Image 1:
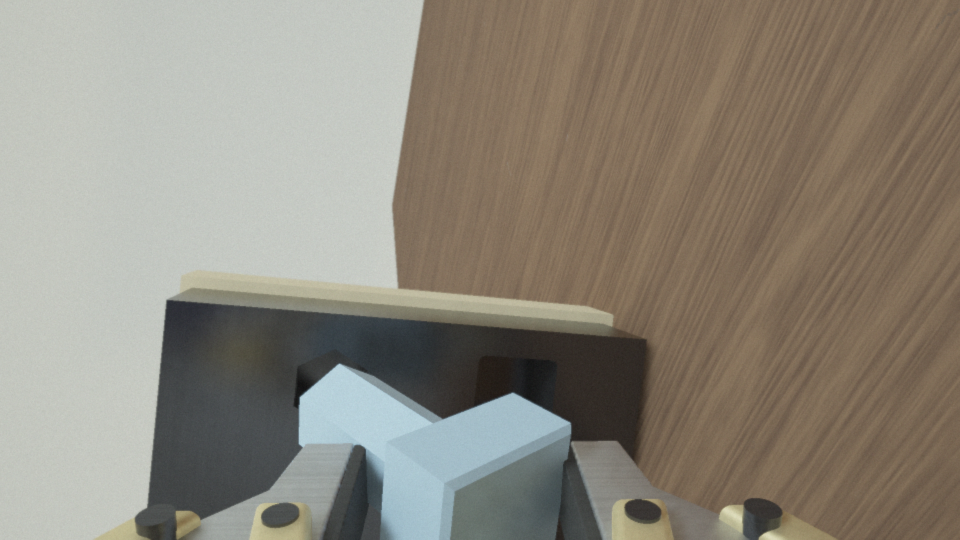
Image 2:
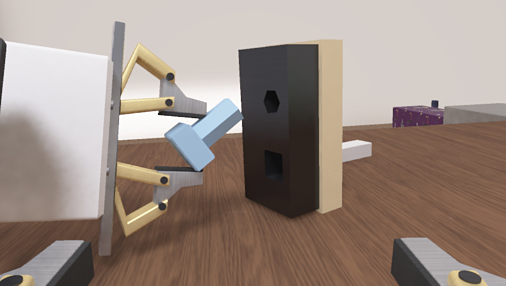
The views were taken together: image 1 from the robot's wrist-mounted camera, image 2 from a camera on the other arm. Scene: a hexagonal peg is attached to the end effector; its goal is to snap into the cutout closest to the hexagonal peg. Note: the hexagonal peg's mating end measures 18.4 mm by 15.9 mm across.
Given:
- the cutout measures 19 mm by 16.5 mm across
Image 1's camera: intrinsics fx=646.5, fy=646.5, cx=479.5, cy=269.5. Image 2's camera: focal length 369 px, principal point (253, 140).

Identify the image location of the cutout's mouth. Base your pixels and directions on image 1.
(331, 388)

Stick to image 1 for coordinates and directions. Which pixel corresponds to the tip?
(337, 408)

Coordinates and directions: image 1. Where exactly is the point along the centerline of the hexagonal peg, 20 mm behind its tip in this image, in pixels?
(403, 456)

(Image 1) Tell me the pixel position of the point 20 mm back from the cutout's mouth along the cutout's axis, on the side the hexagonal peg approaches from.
(331, 412)

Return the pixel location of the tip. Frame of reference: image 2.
(234, 108)

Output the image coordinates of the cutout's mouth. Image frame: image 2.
(271, 102)

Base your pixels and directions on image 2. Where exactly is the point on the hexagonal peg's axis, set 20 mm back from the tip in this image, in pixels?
(210, 127)

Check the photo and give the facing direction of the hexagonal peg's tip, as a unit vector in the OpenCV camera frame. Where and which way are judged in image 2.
[0.73, -0.64, 0.24]

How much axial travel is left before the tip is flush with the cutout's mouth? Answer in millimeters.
33.7 mm

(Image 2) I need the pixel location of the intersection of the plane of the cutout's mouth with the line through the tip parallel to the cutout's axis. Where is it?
(275, 103)

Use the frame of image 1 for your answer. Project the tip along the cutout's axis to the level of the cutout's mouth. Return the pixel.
(335, 369)

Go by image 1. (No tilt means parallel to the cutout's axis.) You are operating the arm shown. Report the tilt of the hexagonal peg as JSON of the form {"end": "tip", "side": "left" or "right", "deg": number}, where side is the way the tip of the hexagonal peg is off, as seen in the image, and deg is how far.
{"end": "tip", "side": "left", "deg": 32}

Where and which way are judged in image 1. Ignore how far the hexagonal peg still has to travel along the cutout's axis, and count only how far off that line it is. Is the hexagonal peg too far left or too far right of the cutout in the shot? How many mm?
Right, 1.2 mm

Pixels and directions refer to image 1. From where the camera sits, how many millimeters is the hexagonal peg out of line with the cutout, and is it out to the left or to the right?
1.2 mm, to the right

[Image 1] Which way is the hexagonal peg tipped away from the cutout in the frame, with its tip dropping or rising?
rising

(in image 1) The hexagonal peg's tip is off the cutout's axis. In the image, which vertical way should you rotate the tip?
Down

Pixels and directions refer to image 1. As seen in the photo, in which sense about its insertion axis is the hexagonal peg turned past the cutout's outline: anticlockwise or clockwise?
anticlockwise

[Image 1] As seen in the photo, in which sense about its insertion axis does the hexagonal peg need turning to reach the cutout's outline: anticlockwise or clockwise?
clockwise

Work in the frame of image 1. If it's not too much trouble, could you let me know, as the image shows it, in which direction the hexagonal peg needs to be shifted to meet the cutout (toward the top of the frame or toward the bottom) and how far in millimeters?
Toward the bottom of the frame, 4.5 mm

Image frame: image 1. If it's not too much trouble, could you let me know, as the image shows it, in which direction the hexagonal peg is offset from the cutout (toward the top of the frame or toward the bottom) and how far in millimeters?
Toward the top of the frame, 4.5 mm

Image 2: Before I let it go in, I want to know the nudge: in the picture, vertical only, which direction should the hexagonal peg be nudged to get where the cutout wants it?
Up

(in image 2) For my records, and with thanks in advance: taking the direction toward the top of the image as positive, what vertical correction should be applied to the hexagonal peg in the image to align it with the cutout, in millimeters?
+1.2 mm

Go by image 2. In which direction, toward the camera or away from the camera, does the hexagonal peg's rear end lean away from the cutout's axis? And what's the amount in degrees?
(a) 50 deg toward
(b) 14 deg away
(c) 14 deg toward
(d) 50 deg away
b

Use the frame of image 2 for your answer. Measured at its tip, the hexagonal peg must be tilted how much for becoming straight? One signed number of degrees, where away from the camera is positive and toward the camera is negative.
+14°

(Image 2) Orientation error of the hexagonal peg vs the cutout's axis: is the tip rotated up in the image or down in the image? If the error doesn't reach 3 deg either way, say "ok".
up

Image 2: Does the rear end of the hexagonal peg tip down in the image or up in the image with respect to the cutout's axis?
down
